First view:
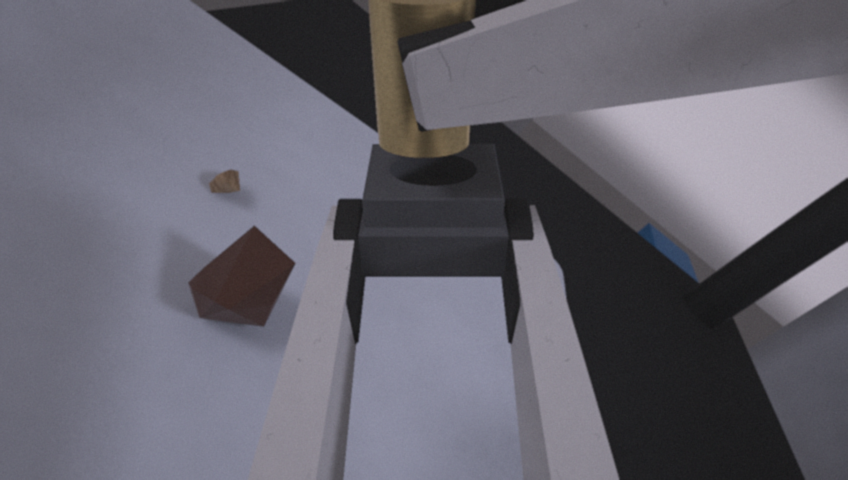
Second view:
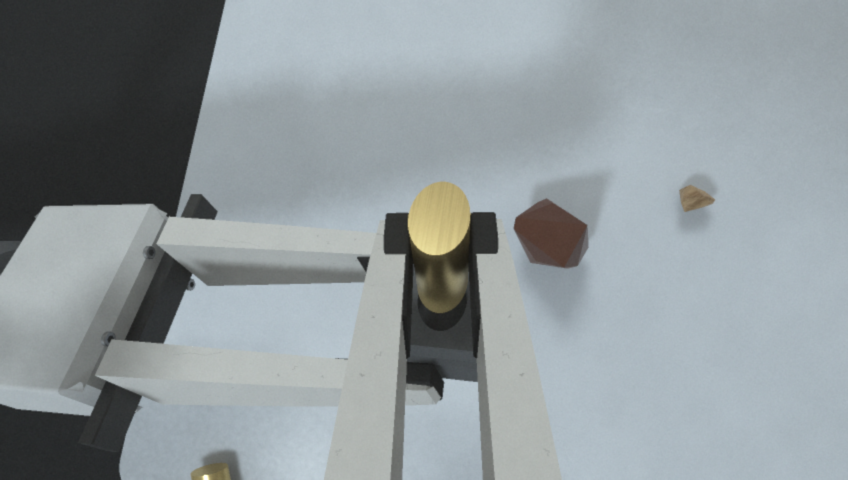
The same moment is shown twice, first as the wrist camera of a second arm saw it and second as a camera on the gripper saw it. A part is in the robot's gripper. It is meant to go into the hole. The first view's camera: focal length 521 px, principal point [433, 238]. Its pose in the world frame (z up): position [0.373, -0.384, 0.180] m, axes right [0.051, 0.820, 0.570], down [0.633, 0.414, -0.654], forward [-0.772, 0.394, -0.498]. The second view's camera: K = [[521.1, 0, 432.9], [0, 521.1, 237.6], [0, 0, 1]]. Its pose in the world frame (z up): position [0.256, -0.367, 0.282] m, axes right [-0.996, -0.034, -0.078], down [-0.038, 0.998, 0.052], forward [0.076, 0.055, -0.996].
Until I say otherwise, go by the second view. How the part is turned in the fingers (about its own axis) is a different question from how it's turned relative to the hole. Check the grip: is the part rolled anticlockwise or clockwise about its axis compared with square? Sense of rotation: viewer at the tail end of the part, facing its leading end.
clockwise
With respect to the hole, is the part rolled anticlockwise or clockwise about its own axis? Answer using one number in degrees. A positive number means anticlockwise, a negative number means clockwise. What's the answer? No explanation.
-1
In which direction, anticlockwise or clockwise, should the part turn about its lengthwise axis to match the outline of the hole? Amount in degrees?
anticlockwise, 1 degree
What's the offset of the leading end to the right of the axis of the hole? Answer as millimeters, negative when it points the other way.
0.3
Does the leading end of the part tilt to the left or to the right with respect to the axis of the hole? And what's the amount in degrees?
0 degrees
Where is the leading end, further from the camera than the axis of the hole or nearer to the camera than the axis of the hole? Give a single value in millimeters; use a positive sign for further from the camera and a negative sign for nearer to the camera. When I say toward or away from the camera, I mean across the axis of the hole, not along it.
2.2
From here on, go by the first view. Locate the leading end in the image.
[423, 141]
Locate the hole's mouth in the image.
[433, 168]
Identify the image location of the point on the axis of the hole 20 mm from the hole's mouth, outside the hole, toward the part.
[433, 90]
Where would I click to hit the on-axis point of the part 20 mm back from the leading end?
[422, 56]
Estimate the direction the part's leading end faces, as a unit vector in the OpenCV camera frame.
[0.00, 0.78, 0.63]
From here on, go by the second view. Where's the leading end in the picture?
[442, 279]
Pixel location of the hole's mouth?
[442, 297]
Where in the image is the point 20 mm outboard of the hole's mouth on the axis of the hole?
[440, 265]
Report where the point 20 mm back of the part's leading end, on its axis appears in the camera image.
[440, 243]
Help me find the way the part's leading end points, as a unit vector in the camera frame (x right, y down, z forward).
[0.04, 0.53, 0.85]
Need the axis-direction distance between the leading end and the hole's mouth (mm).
7.4 mm
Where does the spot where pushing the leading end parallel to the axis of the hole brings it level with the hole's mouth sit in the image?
[443, 290]
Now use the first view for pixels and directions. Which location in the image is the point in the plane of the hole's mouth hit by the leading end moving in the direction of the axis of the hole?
[424, 169]
